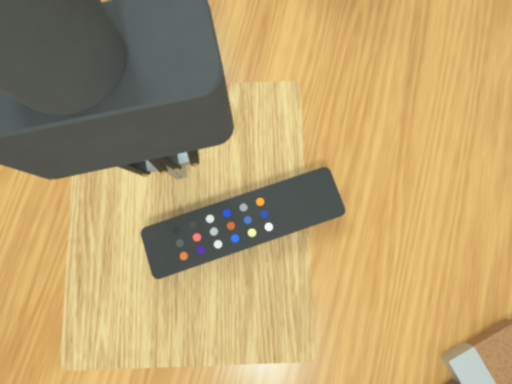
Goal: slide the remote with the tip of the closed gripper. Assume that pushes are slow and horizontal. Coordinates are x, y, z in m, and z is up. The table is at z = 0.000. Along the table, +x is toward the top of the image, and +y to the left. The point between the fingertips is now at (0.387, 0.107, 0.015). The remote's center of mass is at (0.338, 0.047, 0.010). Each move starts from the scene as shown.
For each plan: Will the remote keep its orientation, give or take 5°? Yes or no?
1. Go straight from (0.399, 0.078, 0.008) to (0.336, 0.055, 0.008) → No
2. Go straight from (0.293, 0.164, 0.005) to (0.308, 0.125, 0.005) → Yes
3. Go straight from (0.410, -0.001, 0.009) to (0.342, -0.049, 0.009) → No
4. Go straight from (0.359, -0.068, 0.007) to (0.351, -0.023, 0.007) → Yes
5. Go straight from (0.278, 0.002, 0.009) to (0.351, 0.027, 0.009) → No
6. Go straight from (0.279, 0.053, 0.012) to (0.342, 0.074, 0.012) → No
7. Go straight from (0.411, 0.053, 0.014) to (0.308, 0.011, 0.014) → No
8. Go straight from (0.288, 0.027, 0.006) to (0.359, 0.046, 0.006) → No
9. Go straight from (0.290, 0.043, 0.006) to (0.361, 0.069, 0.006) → No
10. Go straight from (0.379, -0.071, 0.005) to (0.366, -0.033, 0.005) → Yes
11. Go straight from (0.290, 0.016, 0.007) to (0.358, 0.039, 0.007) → No
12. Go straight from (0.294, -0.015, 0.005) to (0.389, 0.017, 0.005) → No
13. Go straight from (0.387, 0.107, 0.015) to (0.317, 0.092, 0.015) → No
